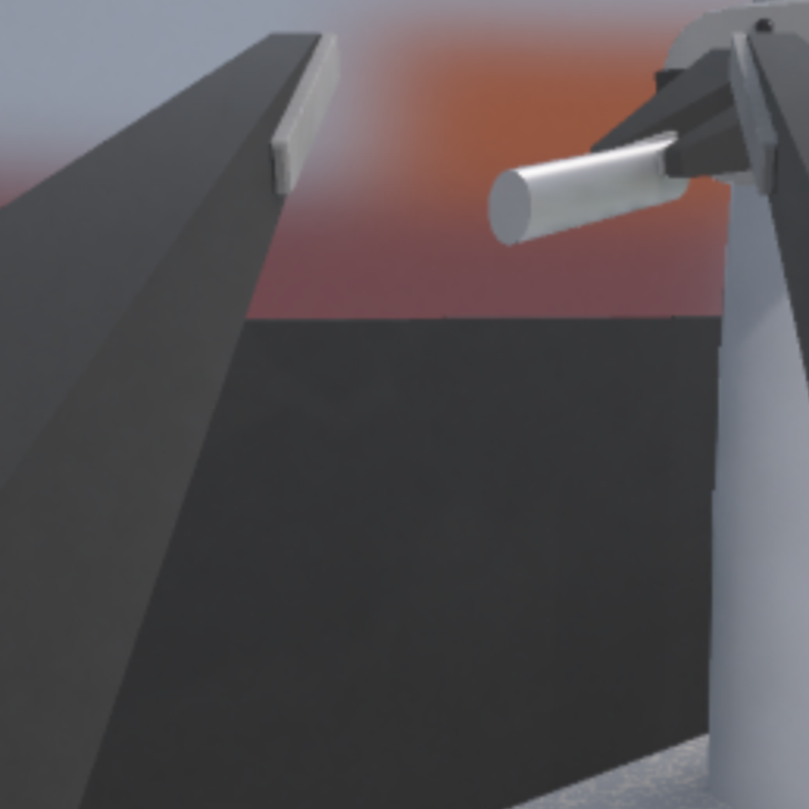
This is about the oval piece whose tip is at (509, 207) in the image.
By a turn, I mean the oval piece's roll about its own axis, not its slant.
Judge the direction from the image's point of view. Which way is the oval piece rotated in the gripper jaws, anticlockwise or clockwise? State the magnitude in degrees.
clockwise, 9 deg
